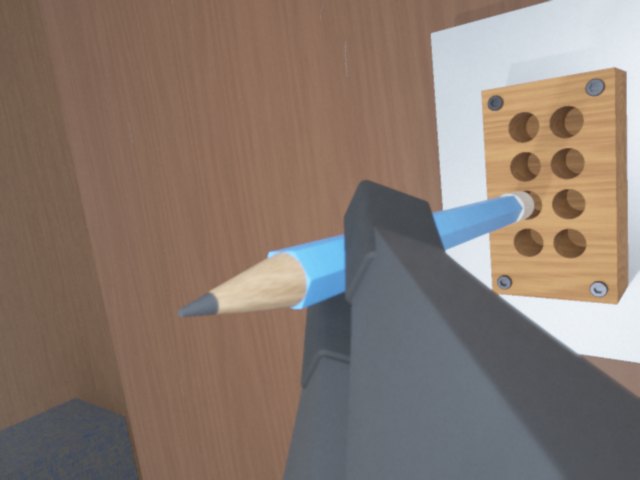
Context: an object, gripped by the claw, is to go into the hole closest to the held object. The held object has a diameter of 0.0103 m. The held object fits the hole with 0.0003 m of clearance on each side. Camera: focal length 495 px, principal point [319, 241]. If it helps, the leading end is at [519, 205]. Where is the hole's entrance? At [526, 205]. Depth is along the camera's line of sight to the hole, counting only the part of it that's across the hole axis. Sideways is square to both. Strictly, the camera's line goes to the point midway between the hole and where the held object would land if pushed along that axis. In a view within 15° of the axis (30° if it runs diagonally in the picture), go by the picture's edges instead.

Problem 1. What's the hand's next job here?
Tilt the object's back end 3° to the far side, pivoting on its leading end. Move the object 1.0 mm toward the bottom of the picture. Then slide it straight in.

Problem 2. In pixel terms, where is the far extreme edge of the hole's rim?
[513, 211]

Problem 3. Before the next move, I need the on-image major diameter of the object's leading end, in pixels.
24 px

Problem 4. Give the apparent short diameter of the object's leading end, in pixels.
23 px

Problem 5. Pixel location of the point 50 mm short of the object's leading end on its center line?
[469, 221]

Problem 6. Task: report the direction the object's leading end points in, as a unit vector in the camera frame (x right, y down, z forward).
[0.60, -0.15, 0.78]

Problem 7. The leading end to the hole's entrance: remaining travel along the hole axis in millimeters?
7.0 mm

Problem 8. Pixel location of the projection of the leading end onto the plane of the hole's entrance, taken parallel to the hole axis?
[525, 202]

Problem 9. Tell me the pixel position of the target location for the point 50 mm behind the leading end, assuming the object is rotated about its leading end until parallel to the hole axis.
[463, 230]

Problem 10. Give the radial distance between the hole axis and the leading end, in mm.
1.0 mm
